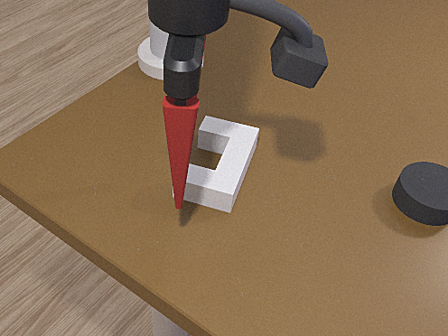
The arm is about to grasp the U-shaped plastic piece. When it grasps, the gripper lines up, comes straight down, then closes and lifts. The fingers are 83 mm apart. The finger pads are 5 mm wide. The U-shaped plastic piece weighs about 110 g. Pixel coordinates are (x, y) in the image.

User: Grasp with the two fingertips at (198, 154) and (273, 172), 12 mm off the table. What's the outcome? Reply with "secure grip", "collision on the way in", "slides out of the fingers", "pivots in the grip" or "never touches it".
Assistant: secure grip
